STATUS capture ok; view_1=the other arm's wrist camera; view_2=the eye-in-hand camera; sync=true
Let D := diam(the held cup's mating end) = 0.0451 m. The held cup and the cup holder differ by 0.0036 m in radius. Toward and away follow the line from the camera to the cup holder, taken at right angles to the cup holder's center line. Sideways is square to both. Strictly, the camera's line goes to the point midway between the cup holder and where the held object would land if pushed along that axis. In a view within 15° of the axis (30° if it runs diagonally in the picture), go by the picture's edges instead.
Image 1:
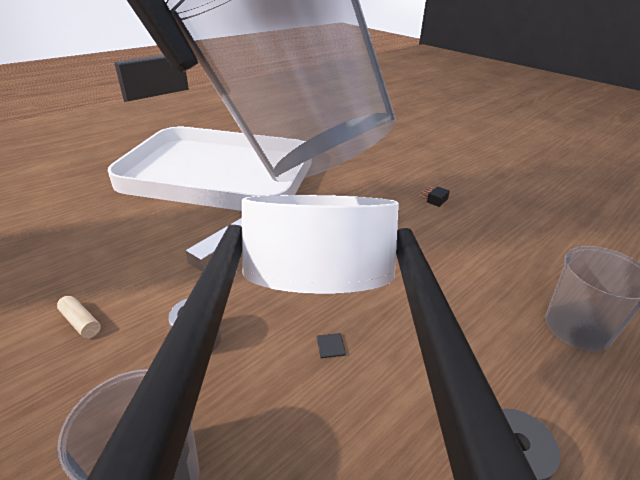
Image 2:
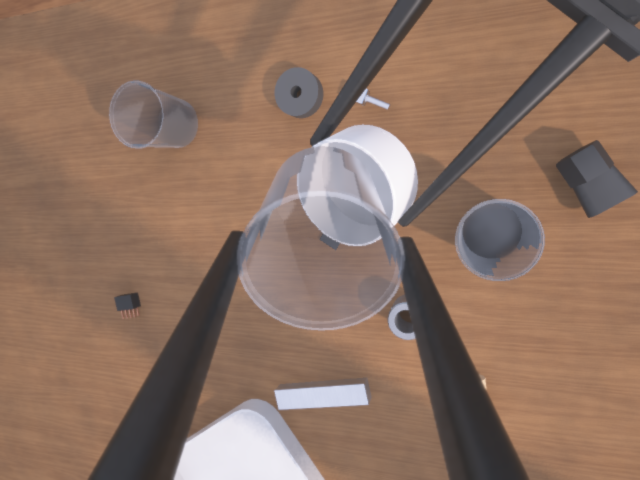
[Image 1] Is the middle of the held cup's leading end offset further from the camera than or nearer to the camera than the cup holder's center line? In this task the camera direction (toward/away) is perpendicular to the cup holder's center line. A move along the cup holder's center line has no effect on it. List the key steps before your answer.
Image 1: leading end at [331, 146], cup holder at [320, 199]
Image 2: leading end at [323, 196], cup holder at [342, 195]
Let g be the gap along the axis, d the offset away from image 1's camera, and s the offset to the right in image 1
s ≈ 3.4 mm
In image 1 it looks 17.7 mm out along the axis: 1.0 g + 0.07 d = 17.7
In image 2 it looks 7.0 mm out along the axis: 0.63 g + 0.76 d + 0.19 s = 7.0
Solving: g = 18.2 mm, d = -6.7 mm
Answer: nearer
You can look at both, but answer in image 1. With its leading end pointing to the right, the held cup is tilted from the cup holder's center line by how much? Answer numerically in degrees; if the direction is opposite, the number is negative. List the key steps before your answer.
Leading end at [331, 146]
30 mm back along its center line: [290, 57]
If it were straight, that would be at [333, 51]
The difference has a component of 42.2 px to the left
At about 3.2 px/mm, that's 42.2 / 3.2 = 13.2 mm
Its back end leans asin(13.2 / 30) = 26° that way, so its leading end points to the right
Answer: 26
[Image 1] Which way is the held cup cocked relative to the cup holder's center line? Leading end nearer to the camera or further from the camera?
further
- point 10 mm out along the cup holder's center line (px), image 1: [321, 171]
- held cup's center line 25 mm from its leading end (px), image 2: [322, 223]
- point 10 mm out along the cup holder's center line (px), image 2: [331, 203]
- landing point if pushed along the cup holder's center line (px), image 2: [344, 181]
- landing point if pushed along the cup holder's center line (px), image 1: [330, 201]
